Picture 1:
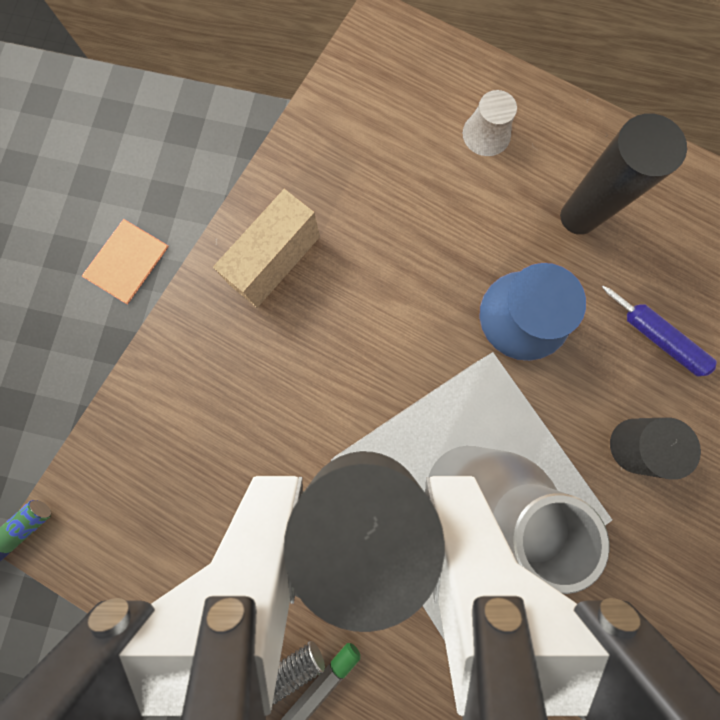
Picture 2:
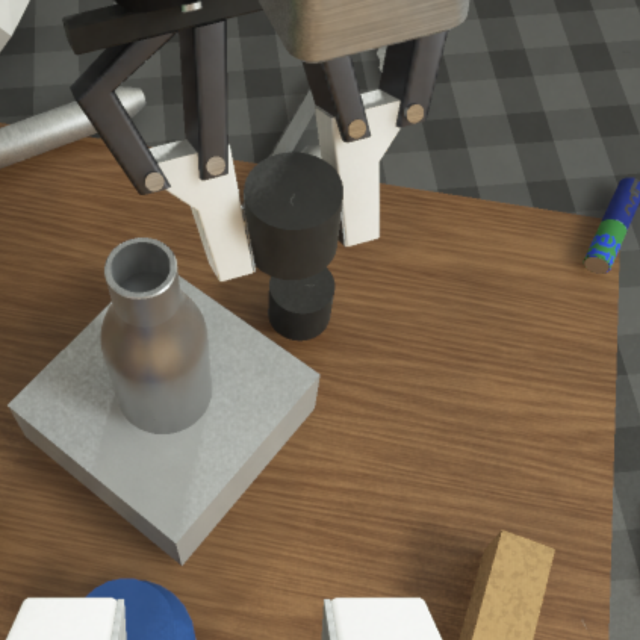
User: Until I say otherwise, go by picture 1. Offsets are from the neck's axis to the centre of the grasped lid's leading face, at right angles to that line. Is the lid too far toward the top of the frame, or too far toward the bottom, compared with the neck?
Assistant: Too far toward the top
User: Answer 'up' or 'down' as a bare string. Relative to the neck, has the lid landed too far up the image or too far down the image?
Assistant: up
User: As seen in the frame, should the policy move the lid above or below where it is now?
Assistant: Below
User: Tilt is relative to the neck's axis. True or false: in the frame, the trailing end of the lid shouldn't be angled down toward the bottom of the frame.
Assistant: True
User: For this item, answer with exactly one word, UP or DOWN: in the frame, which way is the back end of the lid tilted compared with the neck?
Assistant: DOWN
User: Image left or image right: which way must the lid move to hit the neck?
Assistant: Image right
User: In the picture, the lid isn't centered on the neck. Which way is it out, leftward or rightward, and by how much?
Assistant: Leftward, 39.9 mm
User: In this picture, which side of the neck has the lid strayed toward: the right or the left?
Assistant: It has strayed toward the left.
